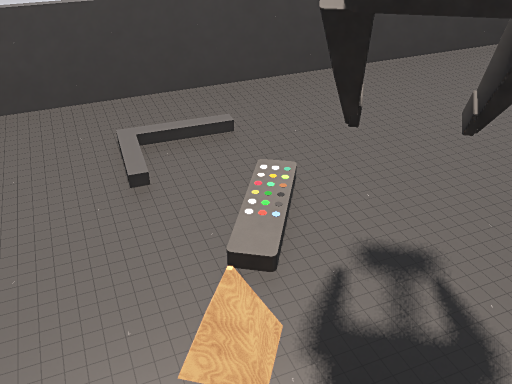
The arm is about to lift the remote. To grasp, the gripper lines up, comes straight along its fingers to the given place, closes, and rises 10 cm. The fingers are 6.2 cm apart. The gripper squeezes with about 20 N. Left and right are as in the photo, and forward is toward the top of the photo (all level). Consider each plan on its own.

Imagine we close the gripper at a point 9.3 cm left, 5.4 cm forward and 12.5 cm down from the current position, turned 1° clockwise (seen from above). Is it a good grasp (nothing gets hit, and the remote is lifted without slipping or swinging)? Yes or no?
Yes

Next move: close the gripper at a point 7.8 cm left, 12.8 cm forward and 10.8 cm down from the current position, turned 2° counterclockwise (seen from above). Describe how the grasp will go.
The fingers miss it, and close on air.

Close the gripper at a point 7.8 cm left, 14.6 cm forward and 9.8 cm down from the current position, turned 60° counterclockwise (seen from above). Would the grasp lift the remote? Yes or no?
No
